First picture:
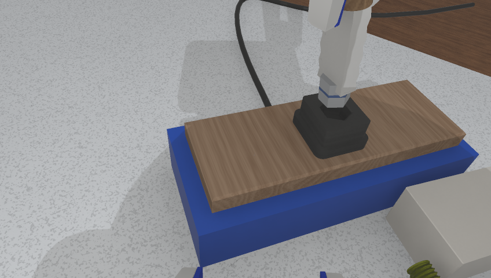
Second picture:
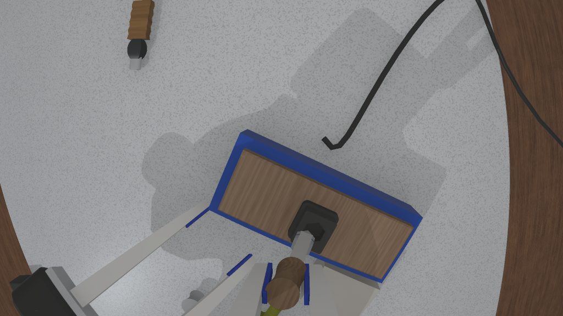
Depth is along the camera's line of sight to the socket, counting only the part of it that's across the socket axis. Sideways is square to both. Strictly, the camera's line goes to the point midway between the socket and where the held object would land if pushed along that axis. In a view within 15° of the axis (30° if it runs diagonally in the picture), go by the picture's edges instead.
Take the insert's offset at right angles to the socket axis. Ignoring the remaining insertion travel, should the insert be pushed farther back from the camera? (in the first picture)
Yes.
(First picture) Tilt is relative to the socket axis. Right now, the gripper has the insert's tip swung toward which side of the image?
Right
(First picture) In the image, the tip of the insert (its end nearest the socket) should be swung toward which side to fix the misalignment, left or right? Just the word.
left
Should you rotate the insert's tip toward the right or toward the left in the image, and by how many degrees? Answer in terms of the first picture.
Toward the left, 7°
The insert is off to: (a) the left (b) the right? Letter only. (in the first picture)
a
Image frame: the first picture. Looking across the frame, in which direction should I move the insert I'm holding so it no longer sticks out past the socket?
To the right.
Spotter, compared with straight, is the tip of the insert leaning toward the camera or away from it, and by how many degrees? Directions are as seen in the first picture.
Away from the camera, 6°
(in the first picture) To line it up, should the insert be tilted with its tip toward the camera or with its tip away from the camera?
Tilt it 6° with its tip toward the camera.
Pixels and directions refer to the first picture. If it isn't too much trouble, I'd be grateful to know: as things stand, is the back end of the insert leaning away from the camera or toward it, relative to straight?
Toward
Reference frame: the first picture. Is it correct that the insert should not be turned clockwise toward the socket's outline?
No
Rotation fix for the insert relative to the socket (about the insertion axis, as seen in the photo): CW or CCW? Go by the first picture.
CW
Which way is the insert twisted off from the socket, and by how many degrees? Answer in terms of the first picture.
Counterclockwise, 6°
